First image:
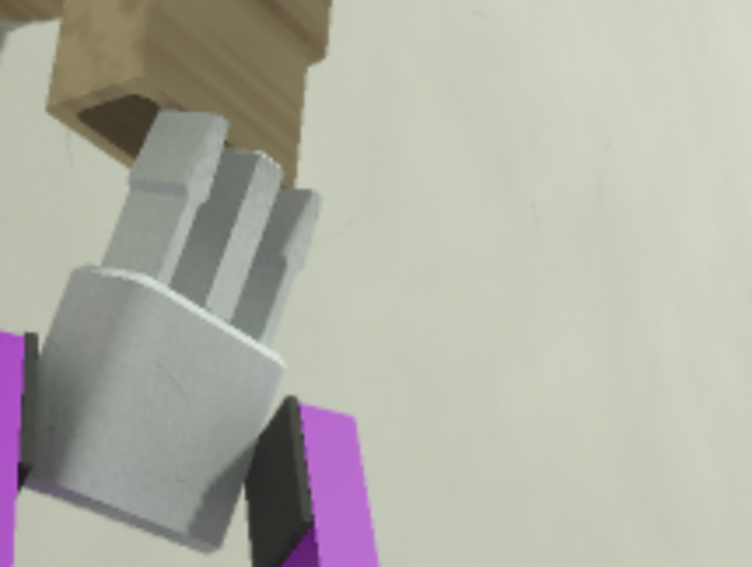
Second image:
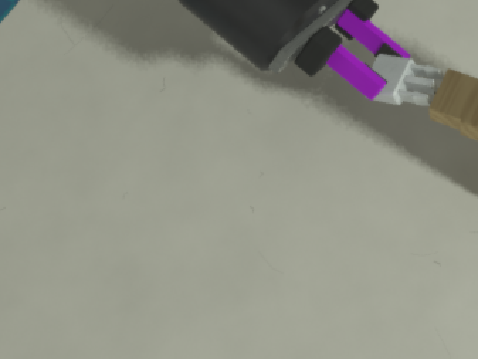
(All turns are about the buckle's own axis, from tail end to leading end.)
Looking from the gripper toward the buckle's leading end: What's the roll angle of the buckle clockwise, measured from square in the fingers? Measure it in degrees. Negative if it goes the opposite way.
+29.8
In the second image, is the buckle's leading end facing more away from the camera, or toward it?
Toward
